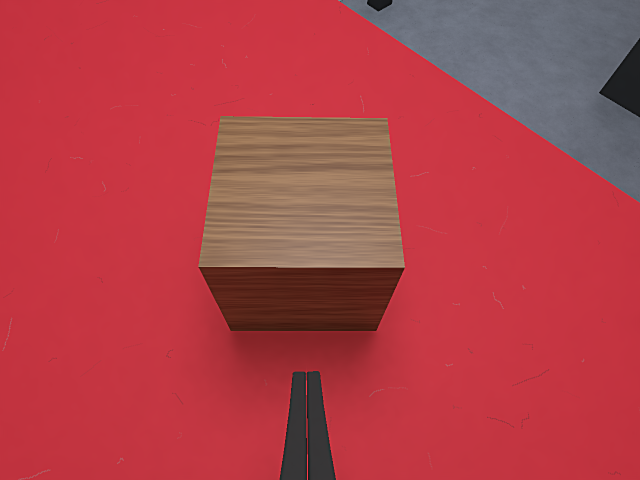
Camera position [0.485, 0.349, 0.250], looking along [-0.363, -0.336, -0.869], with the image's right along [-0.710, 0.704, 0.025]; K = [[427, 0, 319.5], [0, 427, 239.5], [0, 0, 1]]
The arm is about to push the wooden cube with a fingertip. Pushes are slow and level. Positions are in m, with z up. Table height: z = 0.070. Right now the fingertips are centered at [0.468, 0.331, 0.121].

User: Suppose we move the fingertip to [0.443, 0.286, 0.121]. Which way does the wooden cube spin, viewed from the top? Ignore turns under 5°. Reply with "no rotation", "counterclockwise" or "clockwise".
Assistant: clockwise
